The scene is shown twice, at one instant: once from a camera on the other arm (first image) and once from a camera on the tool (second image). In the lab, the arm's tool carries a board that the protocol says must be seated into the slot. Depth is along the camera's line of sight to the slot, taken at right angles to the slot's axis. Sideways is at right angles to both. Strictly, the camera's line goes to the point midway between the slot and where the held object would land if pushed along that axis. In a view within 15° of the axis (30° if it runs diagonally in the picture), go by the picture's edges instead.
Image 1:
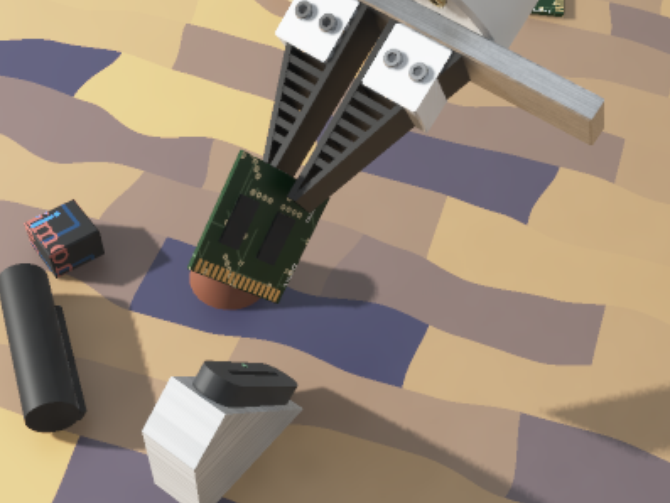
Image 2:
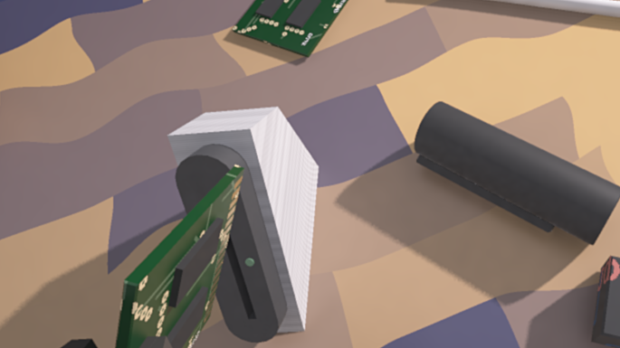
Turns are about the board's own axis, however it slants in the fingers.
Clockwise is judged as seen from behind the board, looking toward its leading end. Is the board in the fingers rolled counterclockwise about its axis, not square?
no
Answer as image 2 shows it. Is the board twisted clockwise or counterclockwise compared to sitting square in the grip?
clockwise
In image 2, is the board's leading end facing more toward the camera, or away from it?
away
